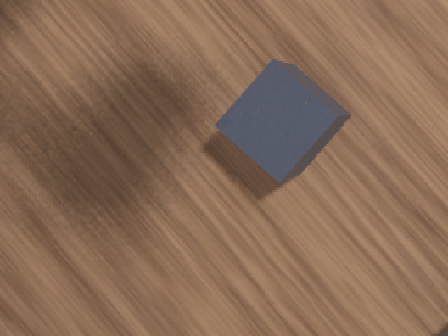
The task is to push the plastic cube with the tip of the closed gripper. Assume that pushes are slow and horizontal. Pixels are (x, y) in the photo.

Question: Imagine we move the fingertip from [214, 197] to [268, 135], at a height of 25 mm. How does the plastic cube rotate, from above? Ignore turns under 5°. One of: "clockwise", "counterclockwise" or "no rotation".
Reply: no rotation
